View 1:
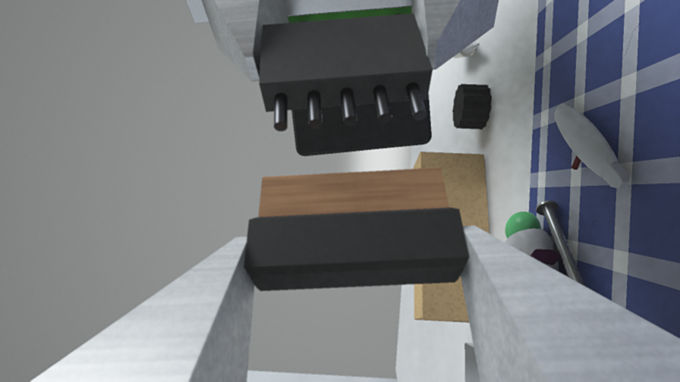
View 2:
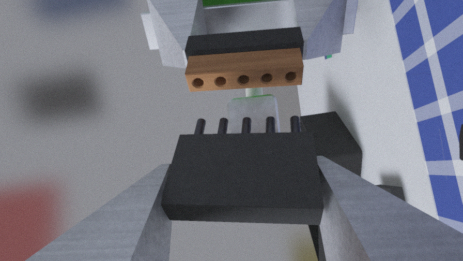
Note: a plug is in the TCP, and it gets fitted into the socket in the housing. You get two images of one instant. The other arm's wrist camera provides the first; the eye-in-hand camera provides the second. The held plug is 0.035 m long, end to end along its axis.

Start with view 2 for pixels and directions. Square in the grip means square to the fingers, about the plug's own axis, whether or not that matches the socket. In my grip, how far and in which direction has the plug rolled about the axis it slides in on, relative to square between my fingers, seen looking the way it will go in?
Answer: 4° counterclockwise
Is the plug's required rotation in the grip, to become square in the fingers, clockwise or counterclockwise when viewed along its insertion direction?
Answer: Clockwise
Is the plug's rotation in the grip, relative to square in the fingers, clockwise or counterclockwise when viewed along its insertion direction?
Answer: Counterclockwise
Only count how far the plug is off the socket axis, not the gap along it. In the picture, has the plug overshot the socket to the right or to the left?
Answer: It has overshot to the right.
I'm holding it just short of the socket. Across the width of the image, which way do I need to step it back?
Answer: To the left.
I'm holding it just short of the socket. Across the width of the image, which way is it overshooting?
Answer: To the right.
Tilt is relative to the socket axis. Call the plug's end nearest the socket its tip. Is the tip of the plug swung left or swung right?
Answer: It's swung right.
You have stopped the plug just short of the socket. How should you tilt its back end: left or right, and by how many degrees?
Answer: Right, 3°
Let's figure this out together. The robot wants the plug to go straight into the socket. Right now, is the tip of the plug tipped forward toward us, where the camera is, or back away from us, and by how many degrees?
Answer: Back away from us, 2 degrees.
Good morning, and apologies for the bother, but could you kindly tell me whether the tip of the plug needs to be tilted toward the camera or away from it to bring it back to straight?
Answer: Toward
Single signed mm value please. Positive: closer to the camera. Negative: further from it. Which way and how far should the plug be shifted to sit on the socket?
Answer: 8.6
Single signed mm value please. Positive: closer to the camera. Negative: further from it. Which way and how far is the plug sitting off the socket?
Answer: -8.6
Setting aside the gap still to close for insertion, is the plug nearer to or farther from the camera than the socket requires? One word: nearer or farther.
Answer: farther
